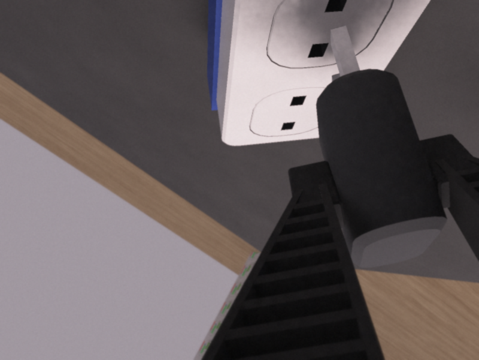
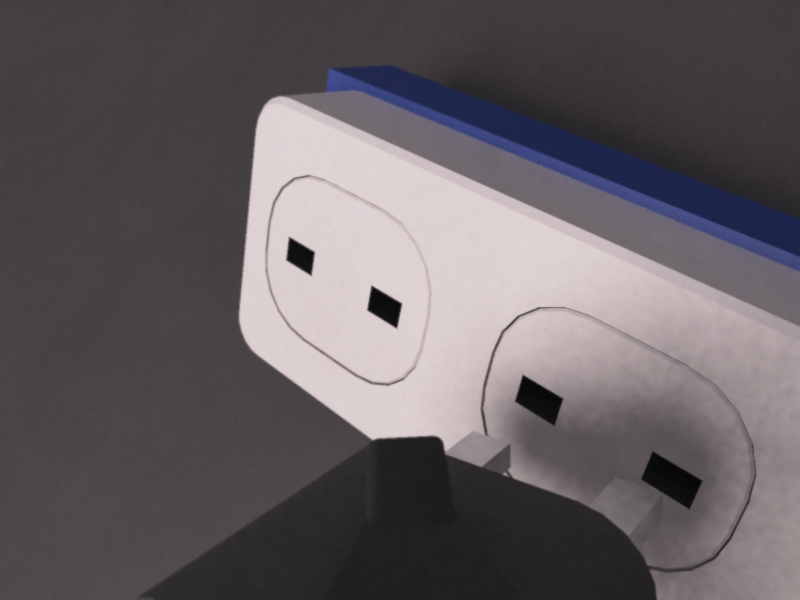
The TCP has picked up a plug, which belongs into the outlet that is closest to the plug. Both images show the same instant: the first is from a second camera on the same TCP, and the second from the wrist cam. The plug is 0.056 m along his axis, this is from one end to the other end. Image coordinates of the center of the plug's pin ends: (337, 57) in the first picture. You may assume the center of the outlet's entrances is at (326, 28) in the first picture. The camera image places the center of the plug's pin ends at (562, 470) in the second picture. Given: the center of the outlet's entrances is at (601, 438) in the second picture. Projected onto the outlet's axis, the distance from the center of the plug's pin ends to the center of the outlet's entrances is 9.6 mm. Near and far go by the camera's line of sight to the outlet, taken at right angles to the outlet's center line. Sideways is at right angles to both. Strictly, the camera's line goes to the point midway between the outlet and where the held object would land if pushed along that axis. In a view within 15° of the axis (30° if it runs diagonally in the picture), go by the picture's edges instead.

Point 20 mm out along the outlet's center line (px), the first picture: (340, 90)
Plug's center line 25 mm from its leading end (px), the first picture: (361, 135)
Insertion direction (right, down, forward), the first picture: [-0.14, -0.94, 0.31]
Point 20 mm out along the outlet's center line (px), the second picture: (524, 496)
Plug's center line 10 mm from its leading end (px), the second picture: (524, 506)
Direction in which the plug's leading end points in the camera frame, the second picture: [0.62, -0.30, 0.72]
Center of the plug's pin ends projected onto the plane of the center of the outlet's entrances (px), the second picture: (596, 444)
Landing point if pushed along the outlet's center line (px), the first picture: (331, 28)
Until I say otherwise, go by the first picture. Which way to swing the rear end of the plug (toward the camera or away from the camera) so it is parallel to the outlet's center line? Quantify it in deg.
Away, 3 degrees
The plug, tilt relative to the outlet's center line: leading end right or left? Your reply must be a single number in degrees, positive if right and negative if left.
-3
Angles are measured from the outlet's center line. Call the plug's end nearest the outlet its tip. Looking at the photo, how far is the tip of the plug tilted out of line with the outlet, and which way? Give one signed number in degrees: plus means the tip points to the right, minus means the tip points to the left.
-3°
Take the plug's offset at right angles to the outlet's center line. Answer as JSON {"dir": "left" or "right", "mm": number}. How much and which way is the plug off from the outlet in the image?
{"dir": "right", "mm": 1.1}
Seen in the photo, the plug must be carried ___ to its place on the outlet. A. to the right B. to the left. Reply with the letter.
B
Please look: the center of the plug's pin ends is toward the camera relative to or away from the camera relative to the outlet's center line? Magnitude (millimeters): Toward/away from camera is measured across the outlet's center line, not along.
Away, 0.8 mm
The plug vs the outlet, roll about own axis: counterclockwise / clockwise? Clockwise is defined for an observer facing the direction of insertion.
Counterclockwise
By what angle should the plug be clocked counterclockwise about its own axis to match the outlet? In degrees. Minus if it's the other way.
-15
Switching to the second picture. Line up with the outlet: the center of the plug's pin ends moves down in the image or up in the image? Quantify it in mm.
Up, 0.3 mm
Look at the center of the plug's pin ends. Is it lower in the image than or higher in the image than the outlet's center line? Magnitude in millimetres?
Lower, 0.3 mm
